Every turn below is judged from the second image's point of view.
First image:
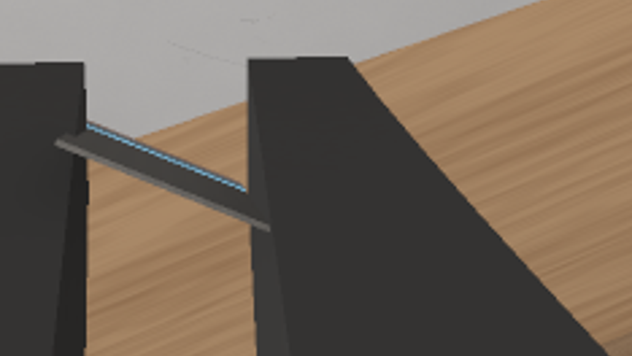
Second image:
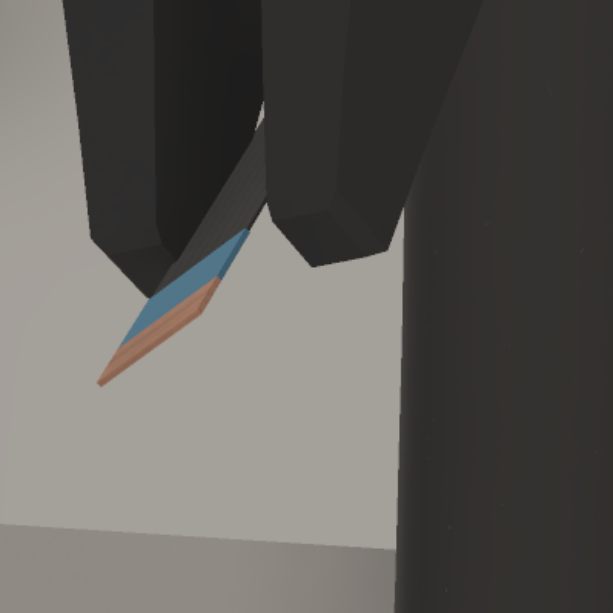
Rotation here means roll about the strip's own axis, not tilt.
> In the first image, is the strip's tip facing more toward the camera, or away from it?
Away
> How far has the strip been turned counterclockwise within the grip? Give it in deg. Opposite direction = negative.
23.2
